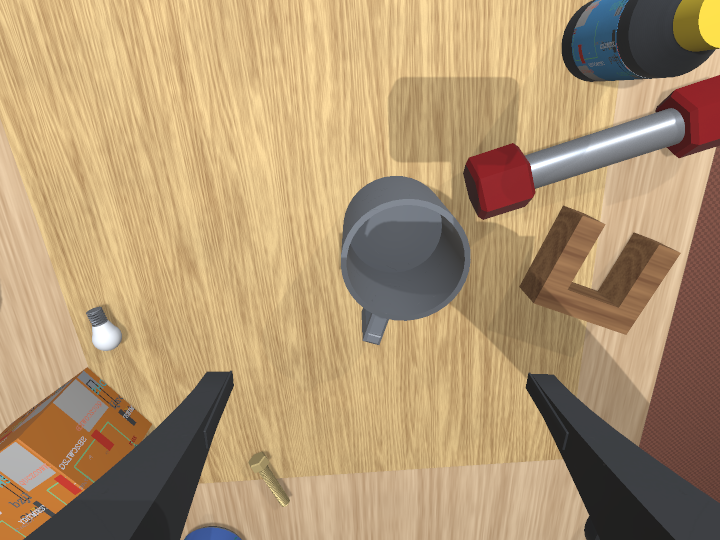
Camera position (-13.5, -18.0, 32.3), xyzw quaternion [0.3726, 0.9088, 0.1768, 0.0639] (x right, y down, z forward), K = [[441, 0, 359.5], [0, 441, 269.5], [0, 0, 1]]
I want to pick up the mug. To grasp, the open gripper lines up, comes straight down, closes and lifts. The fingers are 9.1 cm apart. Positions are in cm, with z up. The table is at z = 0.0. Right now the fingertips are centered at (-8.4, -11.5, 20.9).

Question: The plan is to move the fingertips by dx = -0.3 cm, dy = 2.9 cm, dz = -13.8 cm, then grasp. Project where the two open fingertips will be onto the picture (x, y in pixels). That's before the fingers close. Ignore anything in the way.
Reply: (329, 268) and (476, 270)

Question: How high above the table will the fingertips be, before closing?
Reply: 7.1 cm

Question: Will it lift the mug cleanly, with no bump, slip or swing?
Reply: Yes

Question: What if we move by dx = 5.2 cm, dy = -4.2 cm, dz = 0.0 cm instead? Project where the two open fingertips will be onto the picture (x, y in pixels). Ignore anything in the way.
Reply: (21, 397) and (315, 399)
